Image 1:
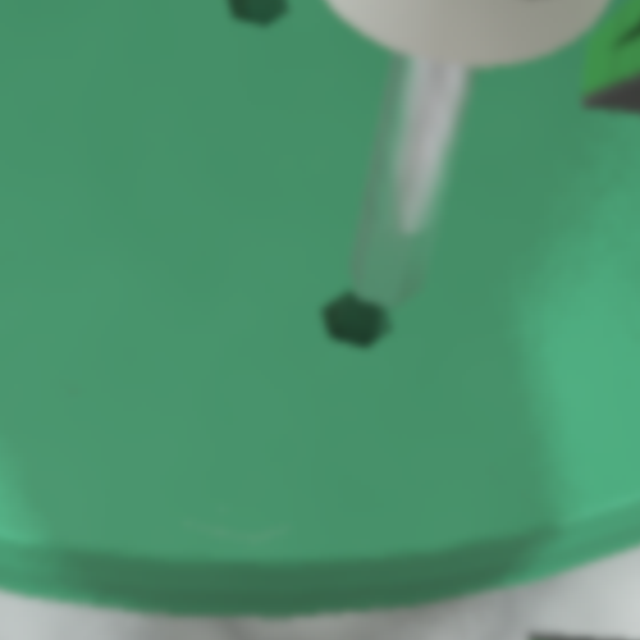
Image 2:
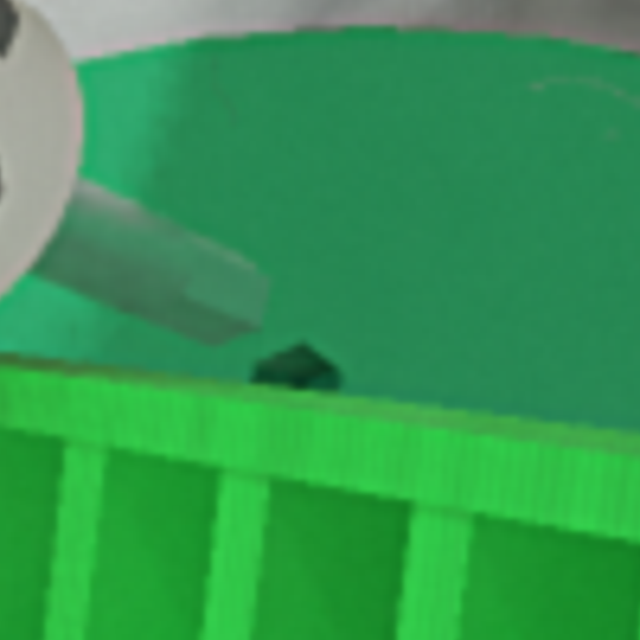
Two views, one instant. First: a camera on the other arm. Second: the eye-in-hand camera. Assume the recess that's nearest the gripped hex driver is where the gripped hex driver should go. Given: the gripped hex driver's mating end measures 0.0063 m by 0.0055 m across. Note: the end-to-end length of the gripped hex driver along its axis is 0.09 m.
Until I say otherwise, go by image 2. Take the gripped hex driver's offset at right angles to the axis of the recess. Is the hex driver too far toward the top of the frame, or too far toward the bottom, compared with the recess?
Too far toward the top

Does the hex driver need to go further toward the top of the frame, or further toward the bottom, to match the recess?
Further toward the bottom
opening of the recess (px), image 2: (293, 392)
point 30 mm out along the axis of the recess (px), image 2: (38, 315)
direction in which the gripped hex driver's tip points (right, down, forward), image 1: [-0.02, 0.47, 0.88]

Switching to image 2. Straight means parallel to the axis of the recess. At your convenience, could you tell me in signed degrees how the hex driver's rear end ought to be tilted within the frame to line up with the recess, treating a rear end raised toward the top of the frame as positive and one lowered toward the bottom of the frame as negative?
-2.6°
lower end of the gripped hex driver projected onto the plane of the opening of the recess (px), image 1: (369, 358)
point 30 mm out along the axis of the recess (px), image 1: (405, 62)
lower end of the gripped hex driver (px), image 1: (385, 281)
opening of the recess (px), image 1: (356, 319)
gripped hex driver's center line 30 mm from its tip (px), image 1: (447, 12)
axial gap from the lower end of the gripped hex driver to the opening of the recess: 10.1 mm
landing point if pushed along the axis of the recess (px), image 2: (305, 327)
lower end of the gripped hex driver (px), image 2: (226, 300)
